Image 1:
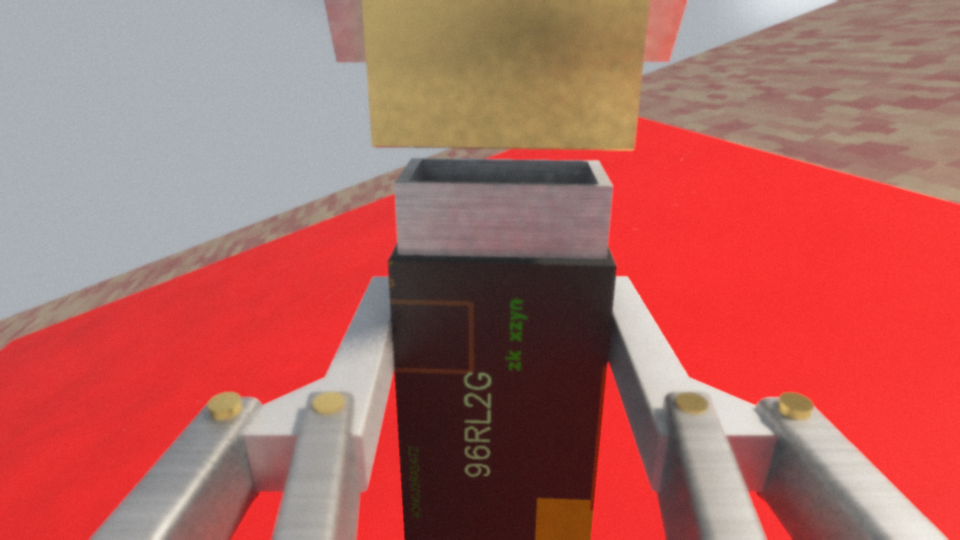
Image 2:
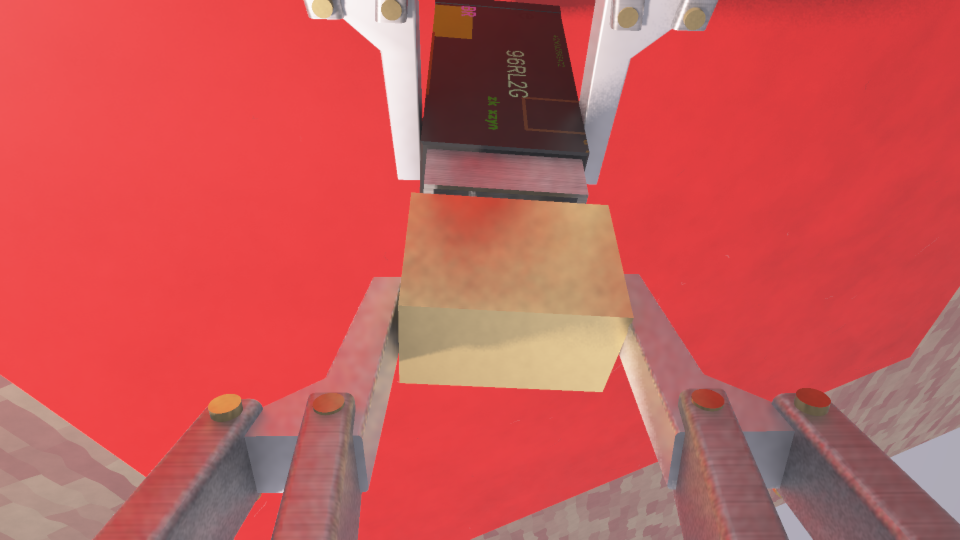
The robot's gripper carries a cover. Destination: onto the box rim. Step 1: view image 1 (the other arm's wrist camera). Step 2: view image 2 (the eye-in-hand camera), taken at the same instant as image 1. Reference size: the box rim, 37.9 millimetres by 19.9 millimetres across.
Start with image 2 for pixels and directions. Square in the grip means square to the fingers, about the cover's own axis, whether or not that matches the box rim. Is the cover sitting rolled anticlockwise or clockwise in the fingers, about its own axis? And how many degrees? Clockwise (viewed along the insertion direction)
6° clockwise
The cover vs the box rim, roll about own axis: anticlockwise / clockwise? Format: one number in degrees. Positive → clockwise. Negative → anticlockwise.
0
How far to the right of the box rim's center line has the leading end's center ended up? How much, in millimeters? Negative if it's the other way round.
+0.3
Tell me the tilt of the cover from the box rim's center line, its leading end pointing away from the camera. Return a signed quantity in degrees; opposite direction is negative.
0
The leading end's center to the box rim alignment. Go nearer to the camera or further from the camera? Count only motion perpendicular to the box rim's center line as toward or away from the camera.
Further
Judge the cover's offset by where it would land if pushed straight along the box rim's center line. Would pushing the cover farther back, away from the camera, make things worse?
No
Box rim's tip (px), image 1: (503, 170)
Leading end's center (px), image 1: (503, 134)
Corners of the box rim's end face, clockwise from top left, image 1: (411, 157), (598, 160), (613, 186), (394, 182)
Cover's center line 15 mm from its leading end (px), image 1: (504, 47)
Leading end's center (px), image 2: (504, 239)
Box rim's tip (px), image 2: (502, 221)
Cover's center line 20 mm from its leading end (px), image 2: (507, 305)
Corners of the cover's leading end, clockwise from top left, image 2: (411, 191), (608, 204), (584, 281), (410, 271)
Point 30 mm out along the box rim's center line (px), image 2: (506, 319)
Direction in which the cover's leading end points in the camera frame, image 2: [0.00, -0.72, 0.69]
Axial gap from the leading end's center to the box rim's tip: 6.9 mm
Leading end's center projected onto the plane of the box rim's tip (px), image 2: (503, 219)
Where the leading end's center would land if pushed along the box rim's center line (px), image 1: (502, 171)
